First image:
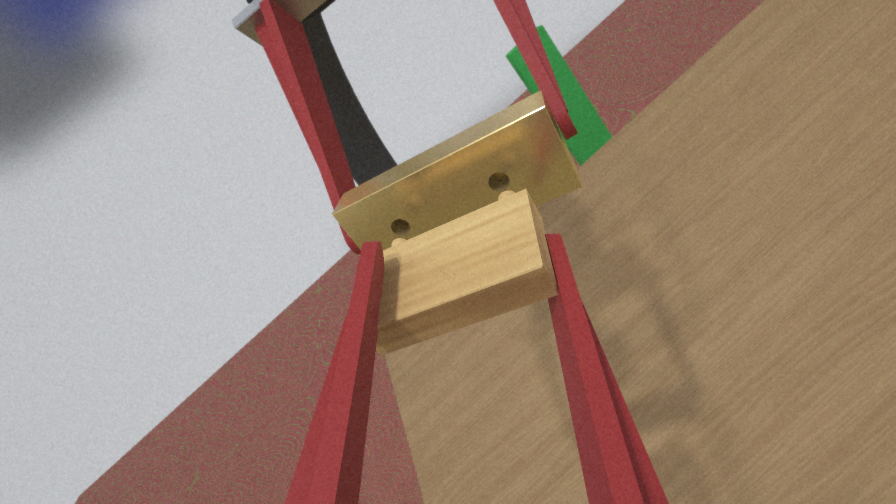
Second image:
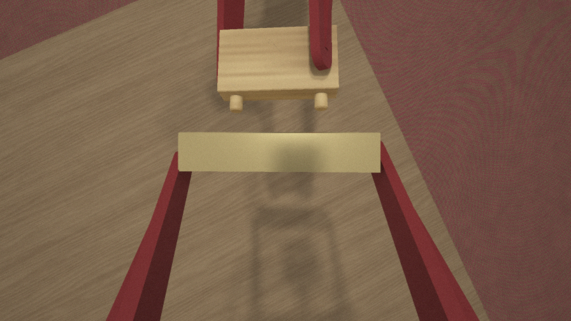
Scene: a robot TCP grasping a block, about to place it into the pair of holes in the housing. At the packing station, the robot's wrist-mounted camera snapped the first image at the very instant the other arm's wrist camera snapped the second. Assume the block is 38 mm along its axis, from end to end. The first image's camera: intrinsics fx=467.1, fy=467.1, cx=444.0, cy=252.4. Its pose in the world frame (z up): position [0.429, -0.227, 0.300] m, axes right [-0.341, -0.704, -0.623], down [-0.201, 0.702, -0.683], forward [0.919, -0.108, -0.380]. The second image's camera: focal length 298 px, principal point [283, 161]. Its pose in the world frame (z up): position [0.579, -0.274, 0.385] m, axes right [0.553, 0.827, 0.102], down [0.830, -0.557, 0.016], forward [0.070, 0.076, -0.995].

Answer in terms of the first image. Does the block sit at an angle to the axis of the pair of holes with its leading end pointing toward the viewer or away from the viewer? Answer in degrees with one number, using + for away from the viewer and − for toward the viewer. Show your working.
If it were straight, the block would be seen about 32° from end-on
It's seen about 40° from end-on
Its tail end leans 40 - 32 = 8° away from the viewer, so its leading end points toward the viewer
=> -8
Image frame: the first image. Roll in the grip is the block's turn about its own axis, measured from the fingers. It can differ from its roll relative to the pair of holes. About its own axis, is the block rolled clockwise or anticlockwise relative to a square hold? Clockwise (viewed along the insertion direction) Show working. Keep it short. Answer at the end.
Across its leading end, its midline runs from [393, 246] to [516, 193]
Square in the fingers, that would run from [382, 224] to [522, 218]
So it's rolled about 26° anticlockwise
=> Anticlockwise
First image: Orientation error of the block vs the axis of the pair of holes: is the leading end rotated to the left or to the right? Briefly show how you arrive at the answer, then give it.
Leading end at [451, 221]
30 mm back along its center line: [453, 291]
If it were straight, that would be at [442, 279]
The difference has a component of 13.4 px to the right
At about 3.68 px/mm, that's 13.4 / 3.68 = 3.6 mm
Its tail end leans asin(3.6 / 30) = 7° that way, so its leading end points to the left
=> Left
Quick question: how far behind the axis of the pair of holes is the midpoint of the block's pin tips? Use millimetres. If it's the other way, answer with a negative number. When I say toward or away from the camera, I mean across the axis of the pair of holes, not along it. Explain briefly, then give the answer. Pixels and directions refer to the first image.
The first image: leading end at [451, 221], pair of holes at [447, 205]
The second image: leading end at [278, 110], pair of holes at [283, 135]
Let g be the gap along the axis, d the offset away from the first image's camera, and s the offset to the right in the first image
s ≈ 2.3 mm
In the first image it looks 4.7 mm out along the axis: 0.5 g + 0.87 d - 0.01 s = 4.7
In the second image it looks 11.6 mm out along the axis: 1.0 g - 0.07 d - 0.06 s = 11.6
Solving: g = 11.6 mm, d = -1.3 mm
=> -1.3
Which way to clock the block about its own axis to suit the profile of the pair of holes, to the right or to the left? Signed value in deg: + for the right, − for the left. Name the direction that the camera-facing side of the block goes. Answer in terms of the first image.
-1
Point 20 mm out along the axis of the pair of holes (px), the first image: [441, 237]
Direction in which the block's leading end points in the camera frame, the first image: [0.00, -0.69, 0.72]
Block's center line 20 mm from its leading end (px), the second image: [278, 69]
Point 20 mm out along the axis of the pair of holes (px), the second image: [284, 92]
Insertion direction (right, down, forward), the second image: [-0.01, 1.00, -0.01]
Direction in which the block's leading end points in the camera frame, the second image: [0.00, 0.98, -0.19]
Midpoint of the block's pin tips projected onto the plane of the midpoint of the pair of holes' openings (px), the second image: [278, 135]
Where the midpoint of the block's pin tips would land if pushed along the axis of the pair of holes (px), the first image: [454, 203]
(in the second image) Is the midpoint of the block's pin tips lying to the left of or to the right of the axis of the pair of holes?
Left
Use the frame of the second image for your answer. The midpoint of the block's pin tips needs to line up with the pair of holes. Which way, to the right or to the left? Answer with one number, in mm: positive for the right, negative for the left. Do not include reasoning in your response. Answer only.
2.6
